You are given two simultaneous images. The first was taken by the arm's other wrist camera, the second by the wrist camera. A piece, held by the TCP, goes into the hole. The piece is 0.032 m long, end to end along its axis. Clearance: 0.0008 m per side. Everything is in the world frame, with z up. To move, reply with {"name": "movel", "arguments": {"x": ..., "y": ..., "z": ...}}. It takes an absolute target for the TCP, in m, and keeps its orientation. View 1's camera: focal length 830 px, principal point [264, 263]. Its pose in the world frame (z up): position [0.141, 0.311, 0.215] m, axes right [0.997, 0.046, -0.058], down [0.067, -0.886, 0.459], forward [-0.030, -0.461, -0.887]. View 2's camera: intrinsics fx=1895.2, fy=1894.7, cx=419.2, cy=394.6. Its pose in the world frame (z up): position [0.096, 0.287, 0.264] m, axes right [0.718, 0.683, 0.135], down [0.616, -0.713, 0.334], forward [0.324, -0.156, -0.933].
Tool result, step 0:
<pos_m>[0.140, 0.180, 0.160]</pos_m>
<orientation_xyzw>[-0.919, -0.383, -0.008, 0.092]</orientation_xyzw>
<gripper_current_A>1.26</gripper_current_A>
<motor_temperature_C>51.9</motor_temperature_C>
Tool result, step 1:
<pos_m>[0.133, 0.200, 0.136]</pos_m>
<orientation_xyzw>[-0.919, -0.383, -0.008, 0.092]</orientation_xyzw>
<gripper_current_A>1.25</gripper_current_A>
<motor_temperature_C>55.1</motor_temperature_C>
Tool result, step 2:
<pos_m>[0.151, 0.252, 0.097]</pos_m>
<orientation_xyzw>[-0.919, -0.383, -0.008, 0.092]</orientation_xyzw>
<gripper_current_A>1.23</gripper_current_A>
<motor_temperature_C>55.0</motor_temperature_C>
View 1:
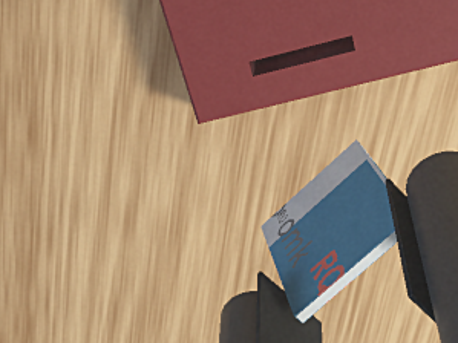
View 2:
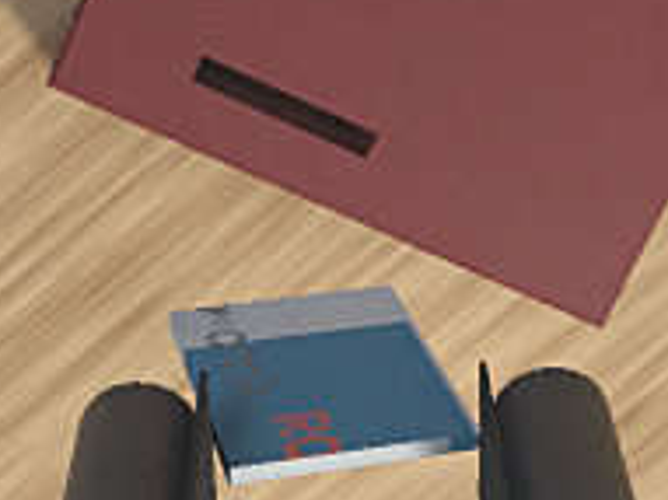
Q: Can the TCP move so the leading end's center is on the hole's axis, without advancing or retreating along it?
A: {"name": "movel", "arguments": {"x": 0.147, "y": 0.262, "z": 0.097}}
